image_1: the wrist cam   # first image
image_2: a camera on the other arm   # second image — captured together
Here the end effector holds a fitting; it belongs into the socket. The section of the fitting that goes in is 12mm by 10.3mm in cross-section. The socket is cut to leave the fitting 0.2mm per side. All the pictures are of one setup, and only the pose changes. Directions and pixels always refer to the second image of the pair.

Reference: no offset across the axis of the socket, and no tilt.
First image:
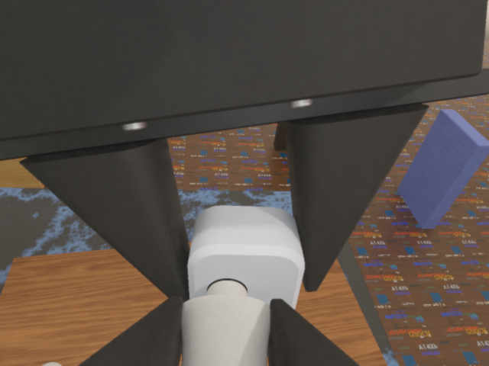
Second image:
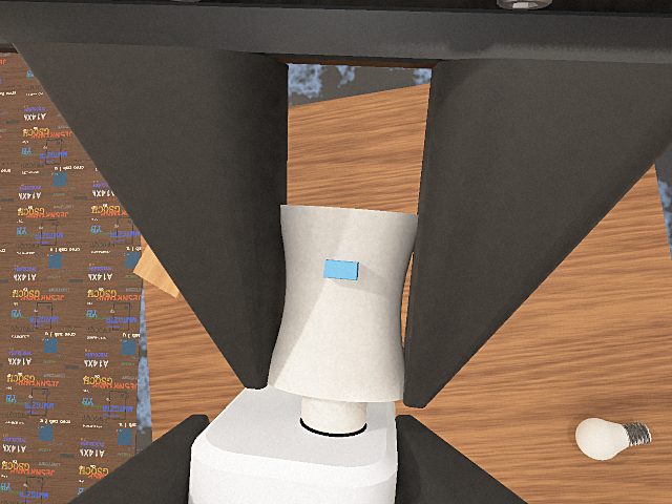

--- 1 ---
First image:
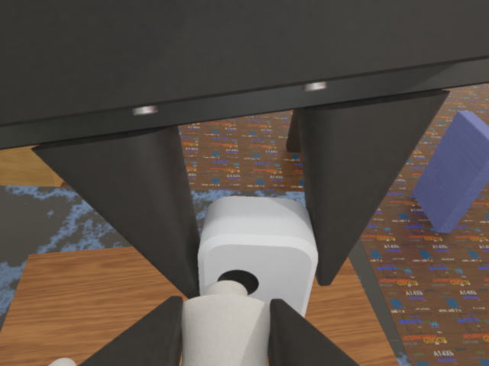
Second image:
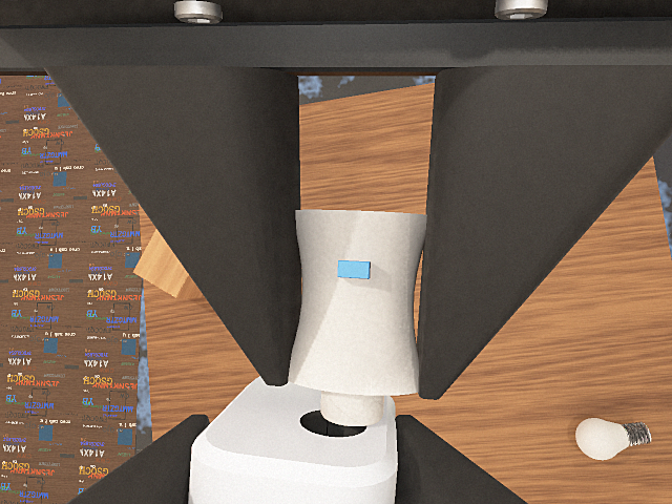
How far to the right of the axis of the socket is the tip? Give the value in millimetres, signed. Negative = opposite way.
2.8
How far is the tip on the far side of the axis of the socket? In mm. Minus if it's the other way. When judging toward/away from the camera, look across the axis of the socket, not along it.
3.2
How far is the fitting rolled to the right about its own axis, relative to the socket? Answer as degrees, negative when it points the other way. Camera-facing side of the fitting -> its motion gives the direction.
-2
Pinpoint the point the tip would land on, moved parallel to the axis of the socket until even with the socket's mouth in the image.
(351, 416)
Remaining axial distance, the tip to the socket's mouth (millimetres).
0.3 mm

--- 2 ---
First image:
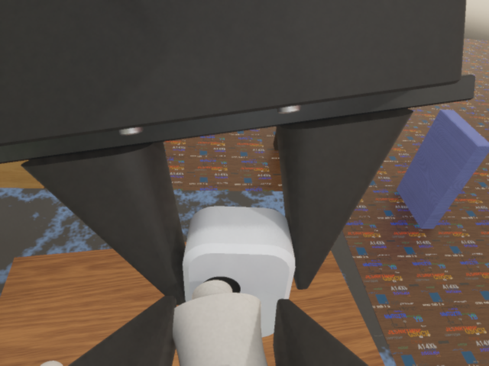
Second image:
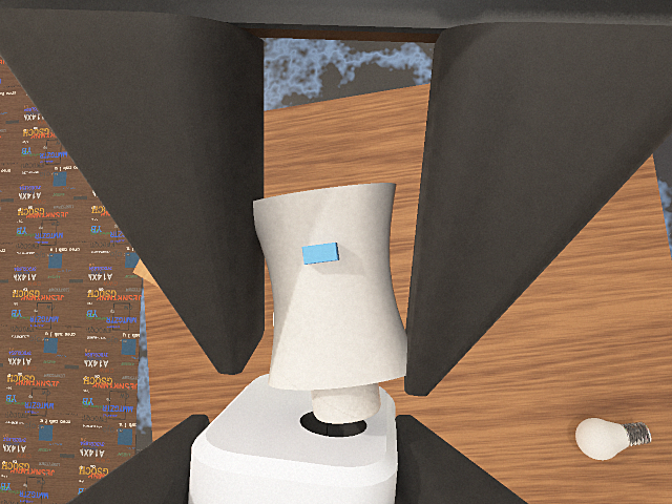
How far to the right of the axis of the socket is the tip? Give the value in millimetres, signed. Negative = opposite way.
2.1
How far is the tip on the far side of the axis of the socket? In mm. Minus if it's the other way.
-2.6
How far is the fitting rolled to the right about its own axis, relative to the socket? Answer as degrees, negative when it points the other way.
0
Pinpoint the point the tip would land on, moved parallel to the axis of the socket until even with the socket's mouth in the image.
(346, 430)
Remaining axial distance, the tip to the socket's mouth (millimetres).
3.0 mm

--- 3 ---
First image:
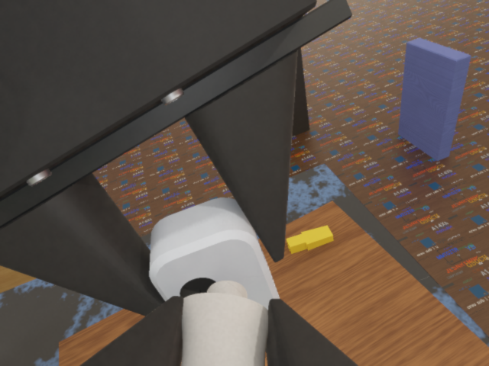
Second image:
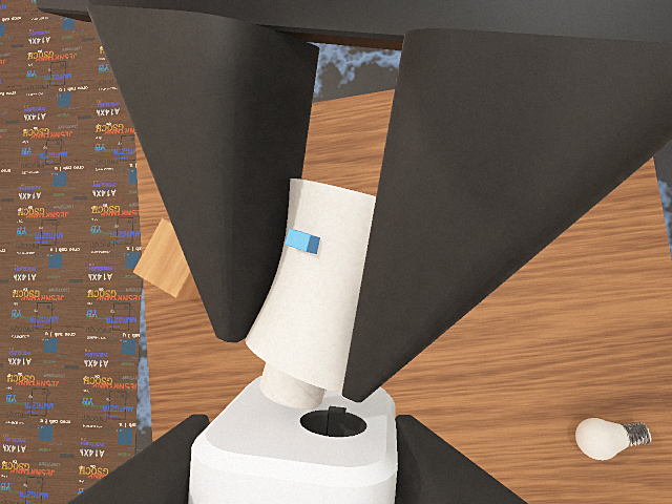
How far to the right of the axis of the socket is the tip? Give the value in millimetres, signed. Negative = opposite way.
-7.1
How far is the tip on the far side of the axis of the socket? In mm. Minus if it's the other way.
0.8
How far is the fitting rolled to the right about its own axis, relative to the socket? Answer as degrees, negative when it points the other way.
-36
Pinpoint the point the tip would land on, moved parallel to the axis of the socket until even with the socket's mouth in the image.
(288, 417)
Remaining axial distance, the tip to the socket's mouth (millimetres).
3.7 mm

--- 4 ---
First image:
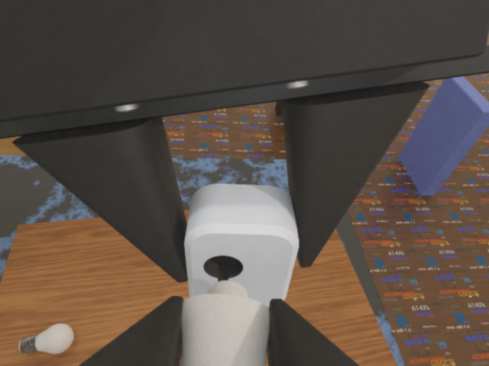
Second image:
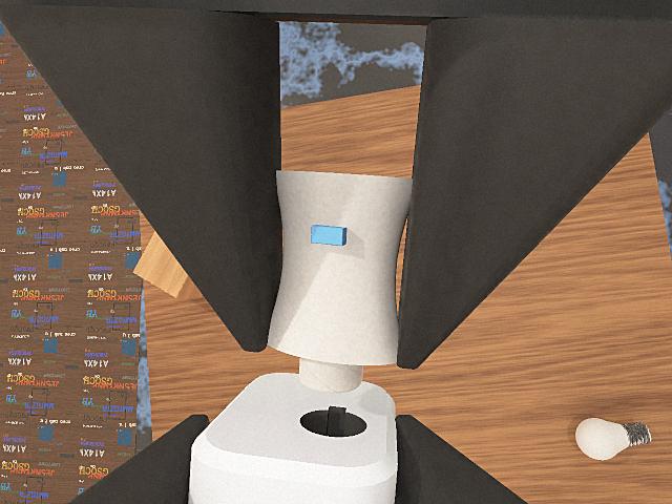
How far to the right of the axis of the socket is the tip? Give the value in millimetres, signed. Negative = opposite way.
-1.0
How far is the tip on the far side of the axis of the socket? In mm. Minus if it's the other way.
2.6
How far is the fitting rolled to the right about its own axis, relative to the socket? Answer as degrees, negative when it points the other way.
-9
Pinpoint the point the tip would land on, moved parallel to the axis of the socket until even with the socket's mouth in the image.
(327, 415)
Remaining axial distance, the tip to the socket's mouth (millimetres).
5.9 mm
